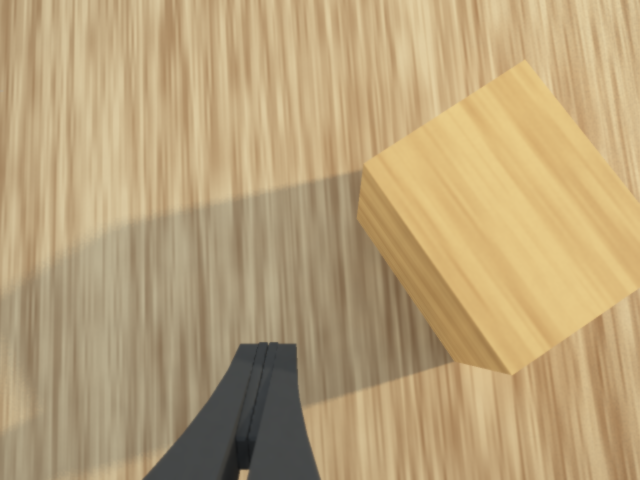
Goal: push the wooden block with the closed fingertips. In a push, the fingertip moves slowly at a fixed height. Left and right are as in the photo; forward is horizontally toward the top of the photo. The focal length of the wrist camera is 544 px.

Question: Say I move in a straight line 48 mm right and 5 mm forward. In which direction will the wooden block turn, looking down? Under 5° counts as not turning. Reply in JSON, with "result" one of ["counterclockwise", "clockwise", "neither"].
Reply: {"result": "counterclockwise"}

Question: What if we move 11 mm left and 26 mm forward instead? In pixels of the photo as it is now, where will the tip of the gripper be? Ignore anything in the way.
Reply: (226, 242)

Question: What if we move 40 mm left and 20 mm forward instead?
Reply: (104, 270)

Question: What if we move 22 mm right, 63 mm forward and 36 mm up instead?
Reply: (370, 5)
